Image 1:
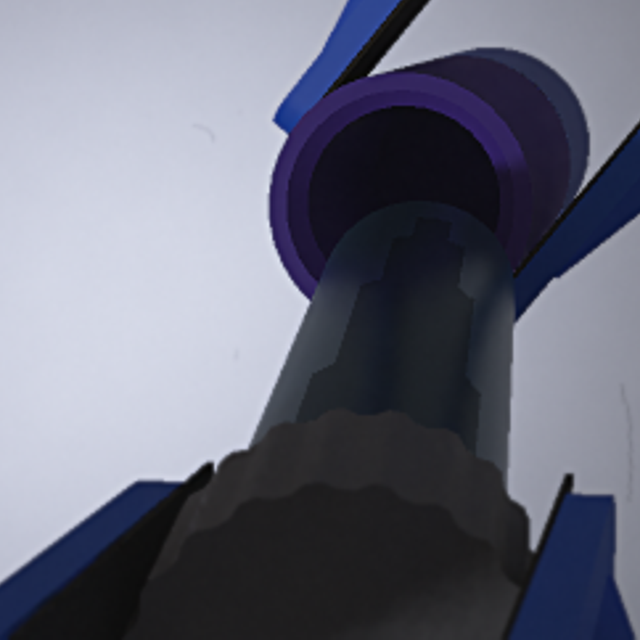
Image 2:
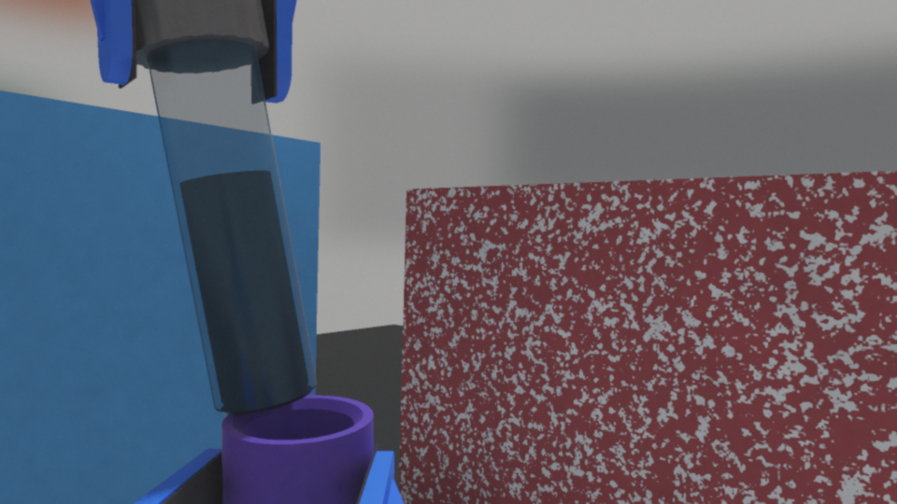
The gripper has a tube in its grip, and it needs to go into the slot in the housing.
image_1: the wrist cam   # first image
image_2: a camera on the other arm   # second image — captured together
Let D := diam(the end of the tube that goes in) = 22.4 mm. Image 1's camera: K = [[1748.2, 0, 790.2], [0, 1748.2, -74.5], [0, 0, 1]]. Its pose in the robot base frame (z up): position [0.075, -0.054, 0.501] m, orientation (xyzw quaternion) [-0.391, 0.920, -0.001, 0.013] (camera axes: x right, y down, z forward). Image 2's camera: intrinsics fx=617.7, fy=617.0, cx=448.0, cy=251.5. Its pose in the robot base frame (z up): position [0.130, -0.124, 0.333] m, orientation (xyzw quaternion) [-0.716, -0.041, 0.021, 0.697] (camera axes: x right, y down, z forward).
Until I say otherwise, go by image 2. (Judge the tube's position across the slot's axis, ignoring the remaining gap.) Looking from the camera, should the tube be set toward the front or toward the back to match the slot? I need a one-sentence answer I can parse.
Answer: It should be set toward the front.
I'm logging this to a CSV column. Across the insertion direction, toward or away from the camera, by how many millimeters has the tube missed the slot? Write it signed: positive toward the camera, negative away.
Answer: -7.9
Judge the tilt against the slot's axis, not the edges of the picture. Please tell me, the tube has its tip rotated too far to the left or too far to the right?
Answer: Too far to the right.
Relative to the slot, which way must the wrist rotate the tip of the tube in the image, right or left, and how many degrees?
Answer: Left, 9 degrees
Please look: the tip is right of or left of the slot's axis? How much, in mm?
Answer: Left, 6.8 mm
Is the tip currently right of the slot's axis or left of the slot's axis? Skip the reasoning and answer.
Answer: Left
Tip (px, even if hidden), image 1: (419, 291)
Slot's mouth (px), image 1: (400, 204)
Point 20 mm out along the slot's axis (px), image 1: (362, 228)
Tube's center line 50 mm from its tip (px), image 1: (382, 454)
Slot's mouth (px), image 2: (299, 416)
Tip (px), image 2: (267, 398)
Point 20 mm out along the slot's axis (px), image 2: (298, 324)
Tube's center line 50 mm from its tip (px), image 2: (225, 177)
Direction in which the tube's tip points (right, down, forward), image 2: [0.16, 0.98, 0.06]
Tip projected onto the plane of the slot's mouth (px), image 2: (267, 408)
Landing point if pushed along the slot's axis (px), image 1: (422, 288)
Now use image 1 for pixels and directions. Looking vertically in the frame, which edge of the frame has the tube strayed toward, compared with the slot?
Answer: The bottom edge
